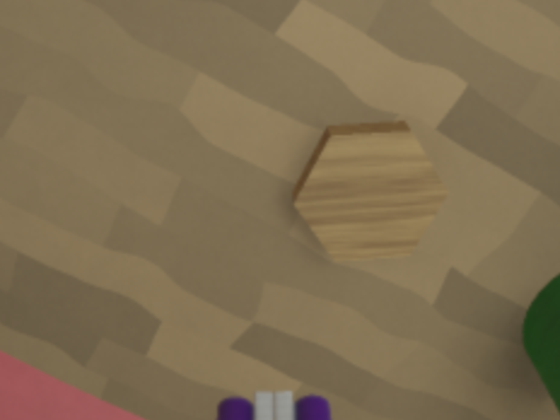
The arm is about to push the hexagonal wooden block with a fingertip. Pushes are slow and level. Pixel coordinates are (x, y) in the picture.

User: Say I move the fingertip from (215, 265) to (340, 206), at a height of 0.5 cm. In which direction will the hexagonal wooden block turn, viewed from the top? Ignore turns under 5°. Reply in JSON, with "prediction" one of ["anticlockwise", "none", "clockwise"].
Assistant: {"prediction": "none"}

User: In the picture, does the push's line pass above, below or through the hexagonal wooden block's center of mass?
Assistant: Through it

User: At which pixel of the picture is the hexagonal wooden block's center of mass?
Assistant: (369, 192)
